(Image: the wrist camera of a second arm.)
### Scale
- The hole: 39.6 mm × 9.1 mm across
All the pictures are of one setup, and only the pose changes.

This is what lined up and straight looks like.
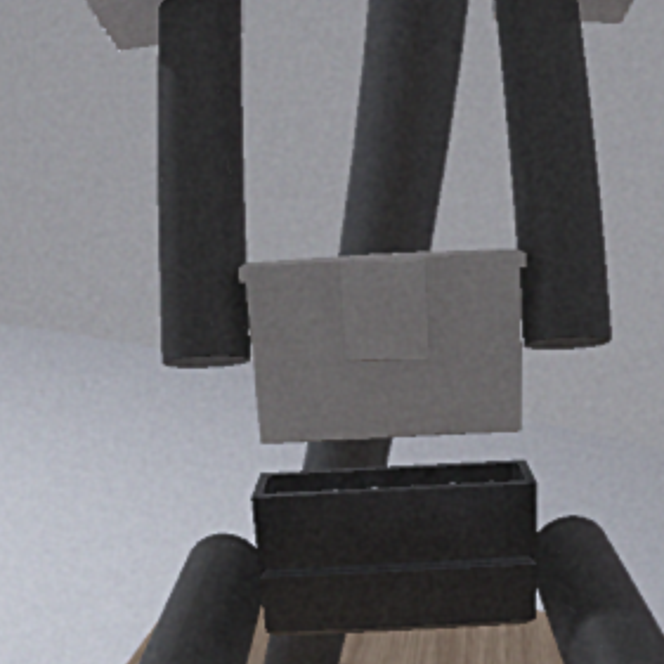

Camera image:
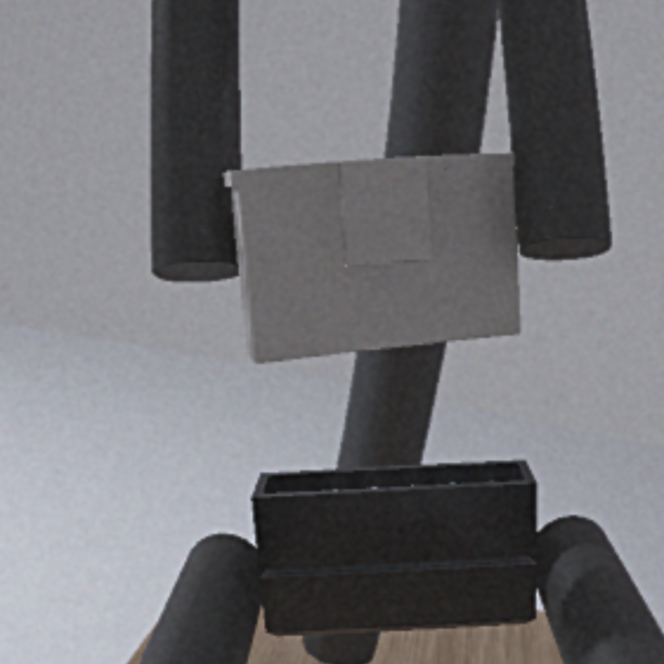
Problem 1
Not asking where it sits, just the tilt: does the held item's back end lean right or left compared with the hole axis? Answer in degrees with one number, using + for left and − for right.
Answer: 1
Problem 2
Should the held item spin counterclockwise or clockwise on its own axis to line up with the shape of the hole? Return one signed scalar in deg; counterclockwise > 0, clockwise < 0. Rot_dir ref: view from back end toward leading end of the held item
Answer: -15
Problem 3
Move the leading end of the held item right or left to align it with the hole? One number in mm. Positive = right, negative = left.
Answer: 0.2
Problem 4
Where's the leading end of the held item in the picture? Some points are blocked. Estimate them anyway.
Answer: (385, 343)
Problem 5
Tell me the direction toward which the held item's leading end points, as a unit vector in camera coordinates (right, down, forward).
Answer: [0.07, 0.93, 0.36]

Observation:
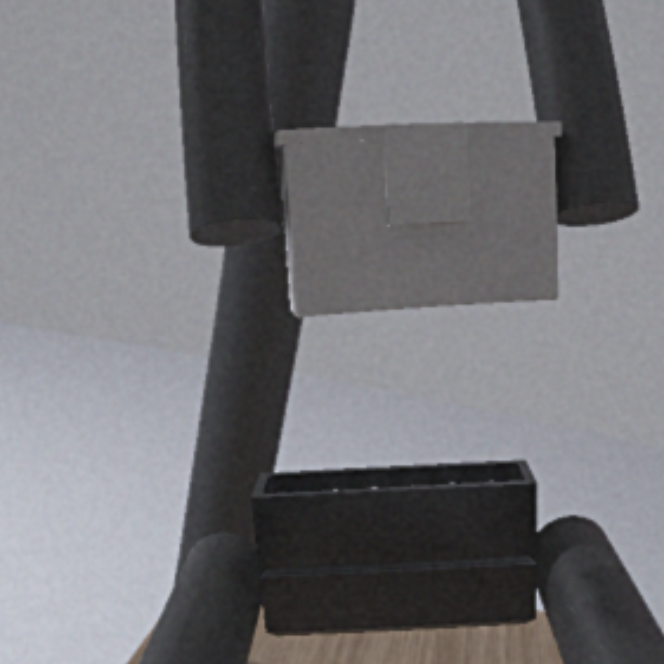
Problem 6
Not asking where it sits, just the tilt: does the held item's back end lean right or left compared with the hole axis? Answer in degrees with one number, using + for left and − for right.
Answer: 0
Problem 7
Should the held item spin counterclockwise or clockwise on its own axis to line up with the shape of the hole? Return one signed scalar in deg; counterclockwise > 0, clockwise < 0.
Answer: -10
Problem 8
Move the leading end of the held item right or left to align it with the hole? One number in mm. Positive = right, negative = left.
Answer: -6.0
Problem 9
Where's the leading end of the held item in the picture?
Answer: (425, 303)
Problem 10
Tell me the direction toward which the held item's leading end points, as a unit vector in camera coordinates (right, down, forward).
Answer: [0.05, 0.93, 0.35]

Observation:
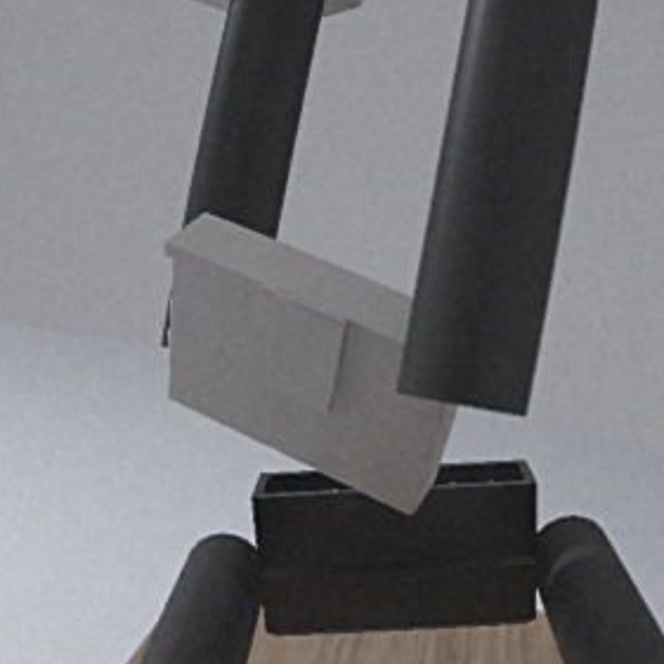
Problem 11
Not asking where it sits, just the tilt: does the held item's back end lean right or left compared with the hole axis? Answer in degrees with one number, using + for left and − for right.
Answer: -11
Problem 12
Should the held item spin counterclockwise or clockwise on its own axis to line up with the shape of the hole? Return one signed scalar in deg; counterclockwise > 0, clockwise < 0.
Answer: 24
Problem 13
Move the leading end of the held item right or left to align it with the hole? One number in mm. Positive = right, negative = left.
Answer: 13.5
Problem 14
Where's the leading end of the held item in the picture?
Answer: (298, 437)
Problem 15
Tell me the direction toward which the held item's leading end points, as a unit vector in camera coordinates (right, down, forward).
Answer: [-0.17, 0.64, 0.75]
